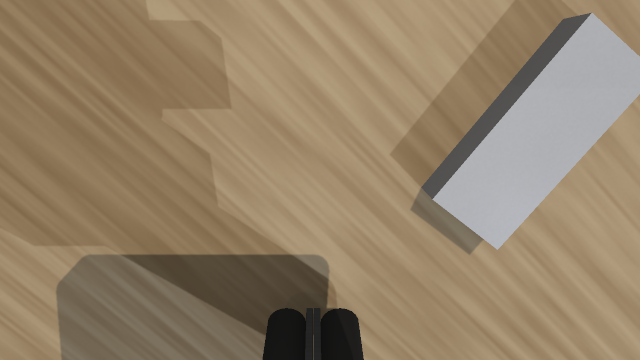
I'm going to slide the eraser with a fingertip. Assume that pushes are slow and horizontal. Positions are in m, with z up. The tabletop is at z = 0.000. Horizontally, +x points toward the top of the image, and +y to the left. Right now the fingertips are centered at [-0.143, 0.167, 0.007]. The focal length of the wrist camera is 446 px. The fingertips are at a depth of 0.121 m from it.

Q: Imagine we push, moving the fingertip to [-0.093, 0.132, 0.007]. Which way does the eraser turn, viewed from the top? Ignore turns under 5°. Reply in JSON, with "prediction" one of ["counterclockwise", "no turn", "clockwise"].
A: {"prediction": "clockwise"}
